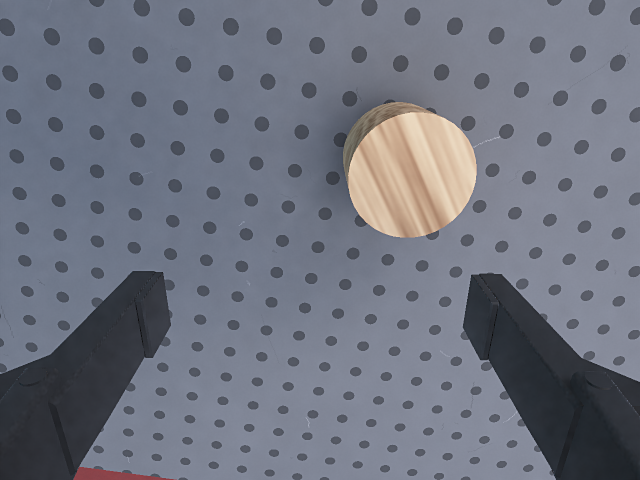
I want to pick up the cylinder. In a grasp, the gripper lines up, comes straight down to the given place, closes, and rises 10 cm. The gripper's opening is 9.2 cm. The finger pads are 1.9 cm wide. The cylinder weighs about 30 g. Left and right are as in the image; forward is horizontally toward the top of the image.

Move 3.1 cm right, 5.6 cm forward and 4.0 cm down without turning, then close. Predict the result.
It slips out as the fingers close.

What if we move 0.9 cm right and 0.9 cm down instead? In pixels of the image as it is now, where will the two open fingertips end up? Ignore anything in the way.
(203, 284) and (483, 286)

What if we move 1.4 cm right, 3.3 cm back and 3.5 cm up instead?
(194, 477) and (544, 479)

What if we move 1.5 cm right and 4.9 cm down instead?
(242, 238) and (465, 239)
